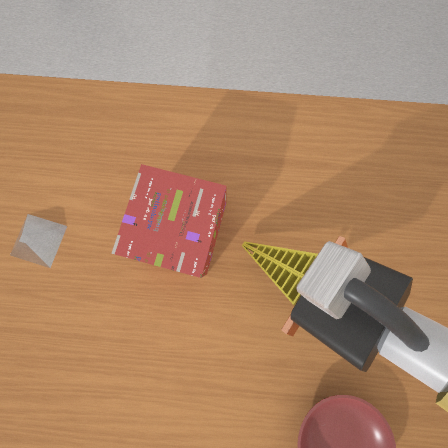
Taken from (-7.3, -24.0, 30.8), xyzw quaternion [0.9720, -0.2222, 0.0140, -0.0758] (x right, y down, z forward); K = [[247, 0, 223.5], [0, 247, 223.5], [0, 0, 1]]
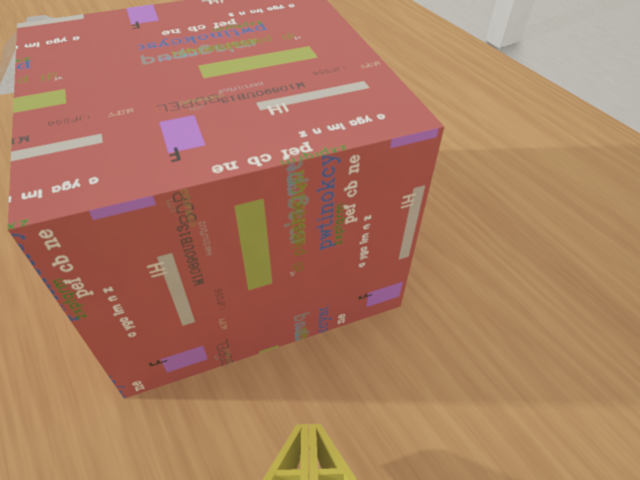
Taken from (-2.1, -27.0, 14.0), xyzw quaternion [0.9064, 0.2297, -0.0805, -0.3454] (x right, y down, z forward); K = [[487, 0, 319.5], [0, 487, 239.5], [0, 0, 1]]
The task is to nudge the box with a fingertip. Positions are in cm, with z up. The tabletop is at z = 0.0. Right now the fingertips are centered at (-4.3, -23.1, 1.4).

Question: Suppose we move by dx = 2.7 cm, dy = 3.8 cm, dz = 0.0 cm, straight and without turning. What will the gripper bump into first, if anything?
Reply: Nothing

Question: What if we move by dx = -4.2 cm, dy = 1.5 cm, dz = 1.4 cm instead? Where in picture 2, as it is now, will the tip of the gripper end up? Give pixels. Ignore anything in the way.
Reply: (201, 297)

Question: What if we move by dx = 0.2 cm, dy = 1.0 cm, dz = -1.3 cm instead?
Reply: (331, 425)

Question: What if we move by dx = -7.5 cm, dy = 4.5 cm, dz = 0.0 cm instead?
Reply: (185, 222)

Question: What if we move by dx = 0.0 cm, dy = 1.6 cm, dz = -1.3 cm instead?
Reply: (334, 404)
